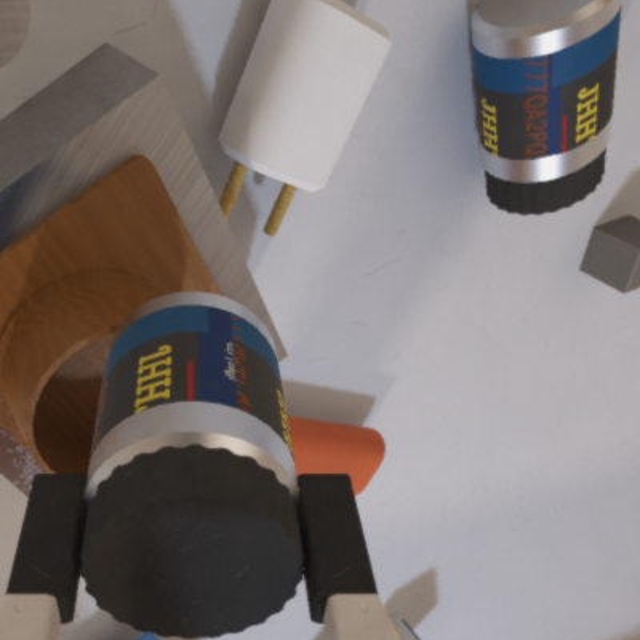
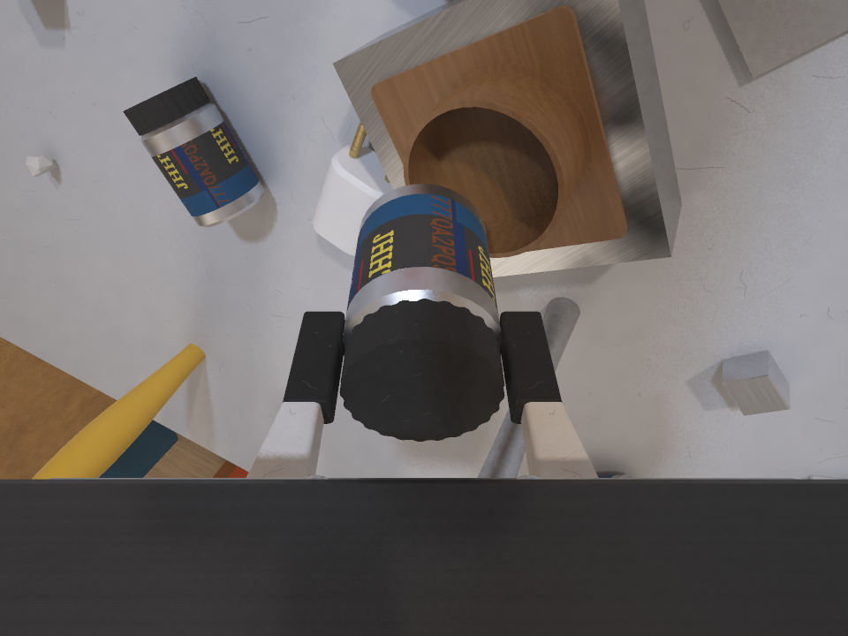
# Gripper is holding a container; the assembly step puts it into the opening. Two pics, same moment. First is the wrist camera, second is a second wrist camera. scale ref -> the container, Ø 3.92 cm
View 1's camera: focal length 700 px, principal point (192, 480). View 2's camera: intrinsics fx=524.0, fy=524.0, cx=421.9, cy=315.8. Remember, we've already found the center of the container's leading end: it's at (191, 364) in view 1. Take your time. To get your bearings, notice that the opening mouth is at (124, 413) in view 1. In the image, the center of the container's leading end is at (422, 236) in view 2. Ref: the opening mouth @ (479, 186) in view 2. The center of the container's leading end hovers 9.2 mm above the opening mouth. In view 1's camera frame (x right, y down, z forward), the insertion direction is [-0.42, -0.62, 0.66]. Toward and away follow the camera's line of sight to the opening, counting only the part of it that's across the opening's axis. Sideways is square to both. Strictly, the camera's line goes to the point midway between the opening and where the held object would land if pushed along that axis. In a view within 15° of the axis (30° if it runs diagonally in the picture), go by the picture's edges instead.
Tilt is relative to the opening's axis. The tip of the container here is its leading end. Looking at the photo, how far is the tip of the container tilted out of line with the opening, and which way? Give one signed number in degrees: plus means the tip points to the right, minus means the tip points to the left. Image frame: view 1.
22.3°

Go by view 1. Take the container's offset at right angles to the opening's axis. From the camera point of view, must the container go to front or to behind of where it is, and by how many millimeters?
To behind, 7.9 mm

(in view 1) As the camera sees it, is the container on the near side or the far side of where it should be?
the near side
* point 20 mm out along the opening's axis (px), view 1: (155, 461)
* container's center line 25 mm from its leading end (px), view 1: (191, 433)
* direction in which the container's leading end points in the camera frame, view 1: [0.00, -0.69, 0.73]
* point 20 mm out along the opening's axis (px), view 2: (453, 221)
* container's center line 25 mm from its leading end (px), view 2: (422, 288)
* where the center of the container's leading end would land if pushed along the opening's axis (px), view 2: (434, 221)
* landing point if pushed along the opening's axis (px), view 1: (175, 344)

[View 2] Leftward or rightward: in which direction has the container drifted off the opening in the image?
Leftward

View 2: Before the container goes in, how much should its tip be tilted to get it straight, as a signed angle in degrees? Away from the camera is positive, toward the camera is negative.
-13.4°

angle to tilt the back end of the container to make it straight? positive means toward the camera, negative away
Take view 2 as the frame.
-13.4°
